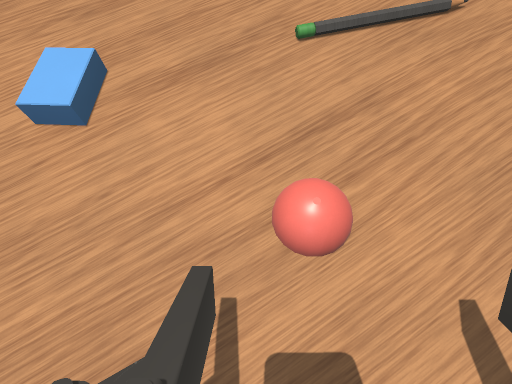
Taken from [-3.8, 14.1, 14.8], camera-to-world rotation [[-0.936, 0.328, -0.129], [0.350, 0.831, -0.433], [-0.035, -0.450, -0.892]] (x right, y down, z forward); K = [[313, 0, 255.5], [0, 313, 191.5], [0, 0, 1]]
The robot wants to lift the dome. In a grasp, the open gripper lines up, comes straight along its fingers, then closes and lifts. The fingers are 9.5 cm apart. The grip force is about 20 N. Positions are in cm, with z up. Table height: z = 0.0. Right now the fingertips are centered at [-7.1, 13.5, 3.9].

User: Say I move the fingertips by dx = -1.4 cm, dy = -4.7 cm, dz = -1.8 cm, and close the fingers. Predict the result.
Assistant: It slips out of the fingers as they lift.

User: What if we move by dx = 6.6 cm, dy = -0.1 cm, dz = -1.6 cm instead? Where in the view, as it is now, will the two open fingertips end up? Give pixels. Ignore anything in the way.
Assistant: [43, 363] and [311, 368]

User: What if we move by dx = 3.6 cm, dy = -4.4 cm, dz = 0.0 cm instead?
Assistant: [92, 214] and [342, 213]

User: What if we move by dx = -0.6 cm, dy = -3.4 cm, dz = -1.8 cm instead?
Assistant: [211, 219] and [433, 219]
